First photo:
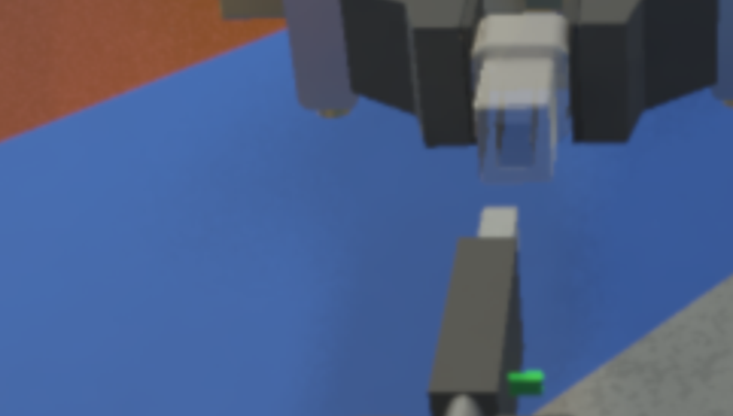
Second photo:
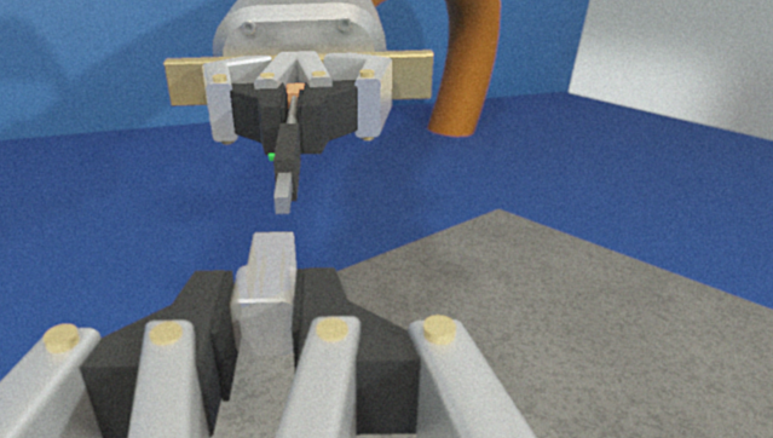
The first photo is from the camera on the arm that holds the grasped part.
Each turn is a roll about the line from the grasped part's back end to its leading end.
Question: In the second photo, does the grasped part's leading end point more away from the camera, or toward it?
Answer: toward
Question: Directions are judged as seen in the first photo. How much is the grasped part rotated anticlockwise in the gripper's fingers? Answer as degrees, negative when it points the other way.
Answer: 0.0
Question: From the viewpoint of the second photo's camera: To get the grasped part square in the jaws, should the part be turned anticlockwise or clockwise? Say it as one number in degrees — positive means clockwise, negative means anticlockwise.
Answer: 0.0
